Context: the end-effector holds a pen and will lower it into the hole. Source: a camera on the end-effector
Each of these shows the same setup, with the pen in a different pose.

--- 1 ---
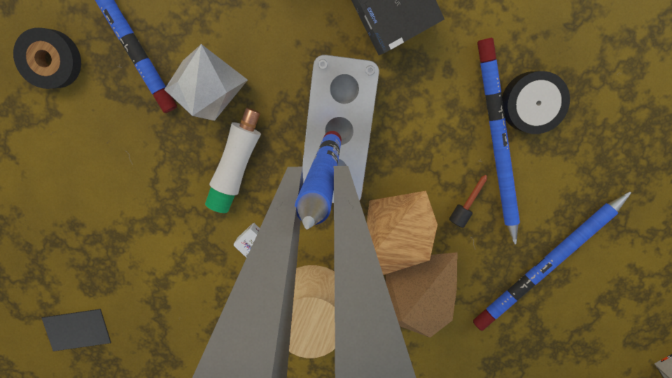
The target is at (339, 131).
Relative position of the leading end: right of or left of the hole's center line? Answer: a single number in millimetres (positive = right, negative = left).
-4
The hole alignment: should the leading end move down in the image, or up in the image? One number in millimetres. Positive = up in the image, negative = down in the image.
+1
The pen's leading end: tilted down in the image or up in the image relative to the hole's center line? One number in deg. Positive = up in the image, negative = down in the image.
+1
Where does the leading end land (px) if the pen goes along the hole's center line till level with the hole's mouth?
(332, 132)
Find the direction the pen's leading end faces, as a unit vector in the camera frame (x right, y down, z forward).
[0.04, -0.25, 0.97]

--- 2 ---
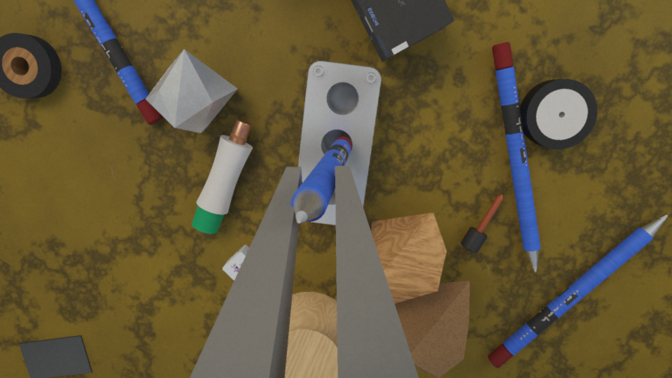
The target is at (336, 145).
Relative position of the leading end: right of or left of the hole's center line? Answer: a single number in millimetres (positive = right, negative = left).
+4
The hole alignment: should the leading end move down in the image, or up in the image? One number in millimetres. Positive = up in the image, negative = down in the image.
0
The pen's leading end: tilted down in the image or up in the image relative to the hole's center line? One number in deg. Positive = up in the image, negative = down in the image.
0
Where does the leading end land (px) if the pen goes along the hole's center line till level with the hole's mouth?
(343, 144)
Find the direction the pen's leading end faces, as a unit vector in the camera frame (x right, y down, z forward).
[0.09, -0.22, 0.97]

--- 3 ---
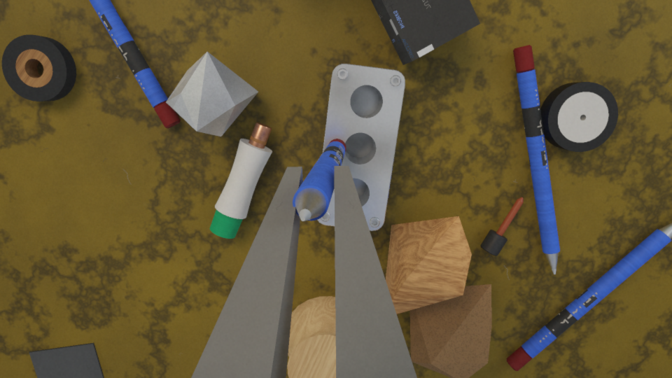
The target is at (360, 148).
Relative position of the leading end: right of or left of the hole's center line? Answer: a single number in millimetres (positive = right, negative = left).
-12
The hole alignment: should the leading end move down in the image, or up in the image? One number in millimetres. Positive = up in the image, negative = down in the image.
-1
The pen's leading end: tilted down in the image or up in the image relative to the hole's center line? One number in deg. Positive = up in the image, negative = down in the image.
0
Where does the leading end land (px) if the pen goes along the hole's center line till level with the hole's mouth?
(337, 147)
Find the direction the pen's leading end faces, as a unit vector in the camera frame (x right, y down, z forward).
[0.06, -0.21, 0.98]

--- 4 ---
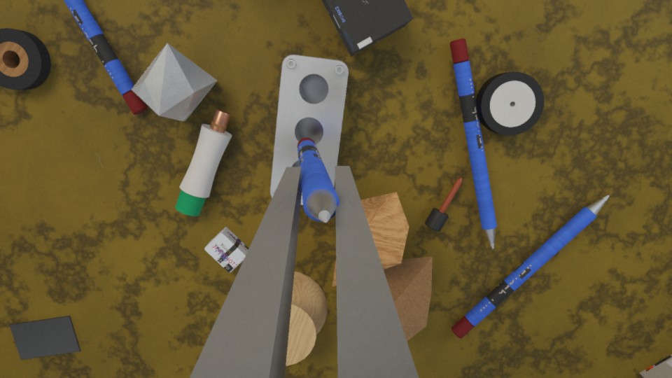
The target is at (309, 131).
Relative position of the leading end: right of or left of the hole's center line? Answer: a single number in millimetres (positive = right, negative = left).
0
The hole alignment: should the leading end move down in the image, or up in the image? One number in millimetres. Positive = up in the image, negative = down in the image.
+5
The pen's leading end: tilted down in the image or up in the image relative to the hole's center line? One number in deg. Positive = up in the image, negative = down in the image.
0
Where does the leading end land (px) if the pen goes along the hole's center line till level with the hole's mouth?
(309, 140)
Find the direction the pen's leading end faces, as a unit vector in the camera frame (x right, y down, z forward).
[-0.10, -0.22, 0.97]

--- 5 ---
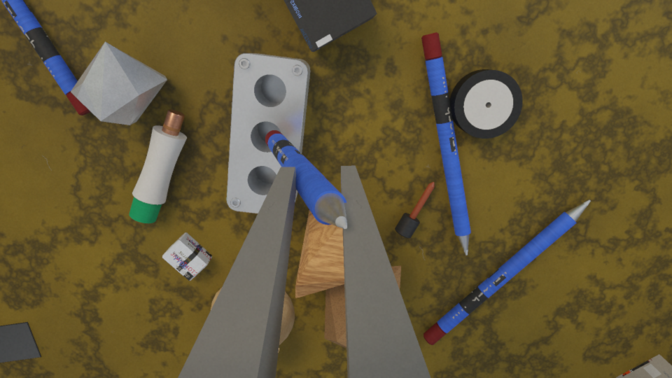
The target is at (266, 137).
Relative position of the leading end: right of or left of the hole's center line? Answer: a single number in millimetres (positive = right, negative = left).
+6
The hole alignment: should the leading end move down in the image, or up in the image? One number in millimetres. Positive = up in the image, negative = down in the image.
-1
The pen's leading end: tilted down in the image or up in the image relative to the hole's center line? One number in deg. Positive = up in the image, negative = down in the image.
-1
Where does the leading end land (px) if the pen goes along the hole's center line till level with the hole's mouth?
(276, 136)
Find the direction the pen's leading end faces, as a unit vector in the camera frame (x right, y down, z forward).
[-0.25, -0.25, 0.93]

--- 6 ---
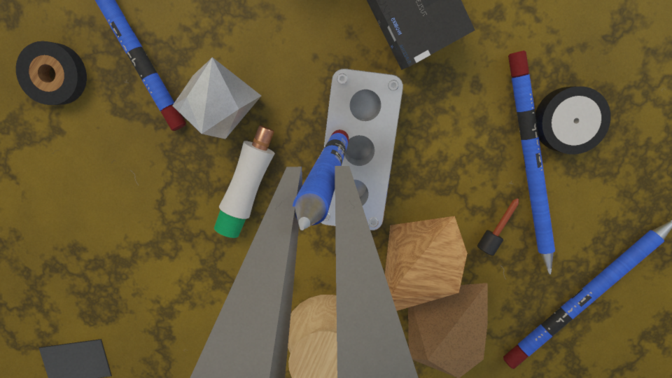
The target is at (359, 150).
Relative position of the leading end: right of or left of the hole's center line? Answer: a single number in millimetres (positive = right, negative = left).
-11
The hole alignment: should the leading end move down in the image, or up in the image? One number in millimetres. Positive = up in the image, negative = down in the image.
-8
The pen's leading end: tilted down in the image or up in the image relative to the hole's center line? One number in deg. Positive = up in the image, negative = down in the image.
+3
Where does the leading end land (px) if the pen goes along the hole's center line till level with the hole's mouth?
(340, 137)
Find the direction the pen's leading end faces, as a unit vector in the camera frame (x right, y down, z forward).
[0.07, -0.26, 0.96]

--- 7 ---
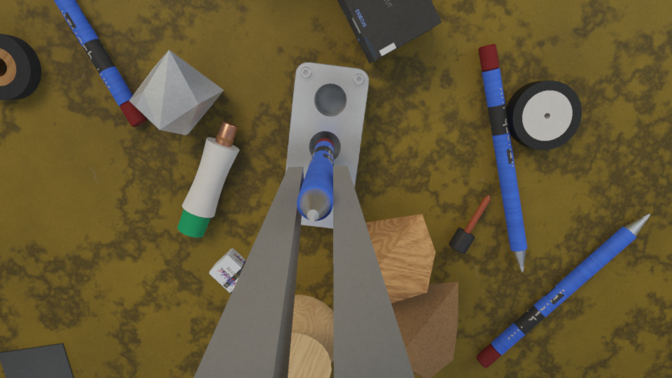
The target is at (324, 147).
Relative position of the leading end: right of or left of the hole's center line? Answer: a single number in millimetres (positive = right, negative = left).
0
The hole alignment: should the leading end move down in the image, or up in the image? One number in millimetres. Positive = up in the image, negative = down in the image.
0
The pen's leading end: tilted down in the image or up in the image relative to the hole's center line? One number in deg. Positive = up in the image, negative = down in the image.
0
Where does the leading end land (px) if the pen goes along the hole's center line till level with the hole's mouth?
(324, 147)
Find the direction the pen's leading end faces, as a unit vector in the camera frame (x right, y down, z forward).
[0.00, -0.21, 0.98]
